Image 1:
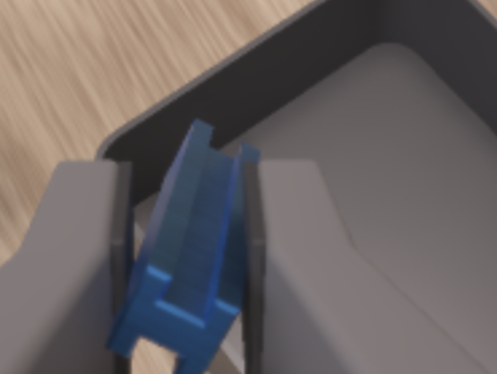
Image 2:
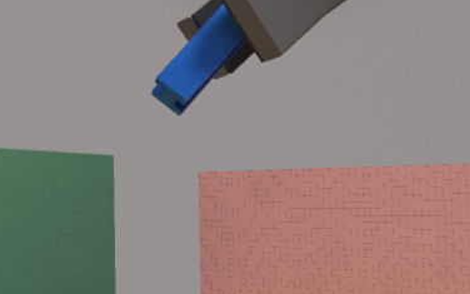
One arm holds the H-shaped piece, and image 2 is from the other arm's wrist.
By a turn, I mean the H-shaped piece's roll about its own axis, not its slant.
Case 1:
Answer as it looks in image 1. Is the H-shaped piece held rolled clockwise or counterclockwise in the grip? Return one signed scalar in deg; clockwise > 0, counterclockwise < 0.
+26

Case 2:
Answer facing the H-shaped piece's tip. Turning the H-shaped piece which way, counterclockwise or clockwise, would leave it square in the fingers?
clockwise

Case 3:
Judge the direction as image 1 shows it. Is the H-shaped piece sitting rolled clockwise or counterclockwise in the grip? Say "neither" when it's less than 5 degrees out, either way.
clockwise

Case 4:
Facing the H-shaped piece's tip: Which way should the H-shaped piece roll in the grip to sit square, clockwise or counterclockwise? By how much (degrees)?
clockwise, 26 degrees

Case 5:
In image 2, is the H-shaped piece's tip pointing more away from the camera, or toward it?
toward

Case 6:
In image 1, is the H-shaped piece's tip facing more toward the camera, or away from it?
away
